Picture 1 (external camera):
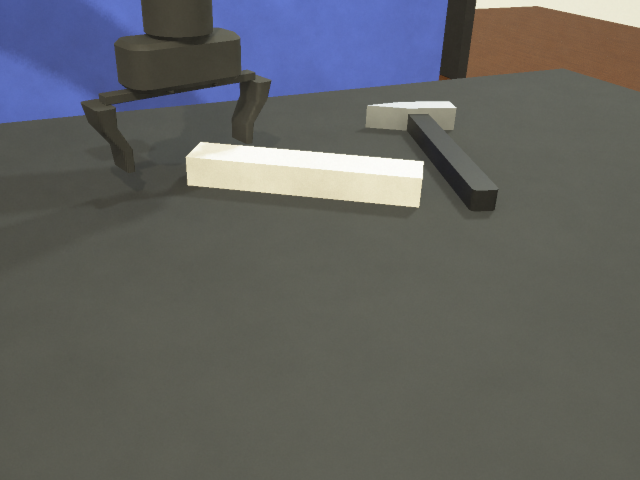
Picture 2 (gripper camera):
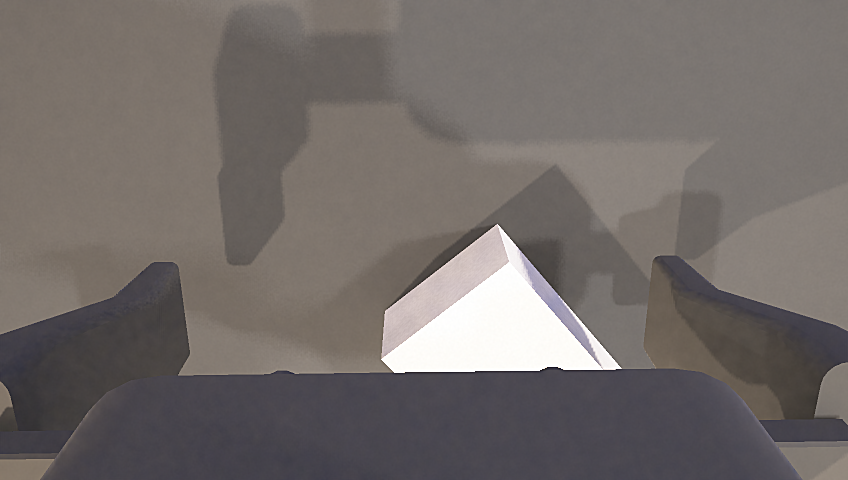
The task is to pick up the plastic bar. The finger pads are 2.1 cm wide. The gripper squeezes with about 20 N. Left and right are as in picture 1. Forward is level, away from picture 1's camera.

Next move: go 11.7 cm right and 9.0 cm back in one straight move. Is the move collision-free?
No
